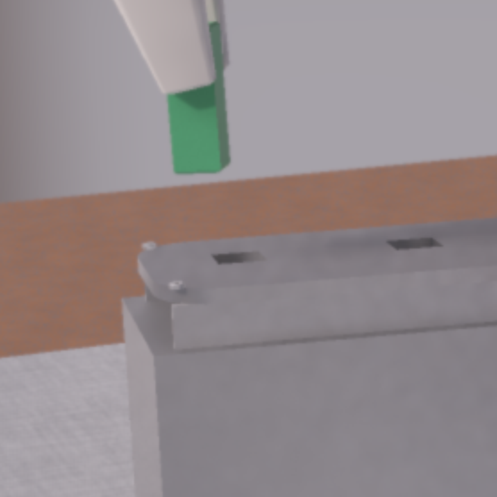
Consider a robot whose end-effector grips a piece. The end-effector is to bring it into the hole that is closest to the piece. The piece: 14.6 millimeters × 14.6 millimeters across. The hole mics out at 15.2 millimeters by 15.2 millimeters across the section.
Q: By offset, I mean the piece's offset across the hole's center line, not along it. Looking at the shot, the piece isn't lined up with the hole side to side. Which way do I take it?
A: Right
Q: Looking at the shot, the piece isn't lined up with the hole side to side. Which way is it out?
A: Left
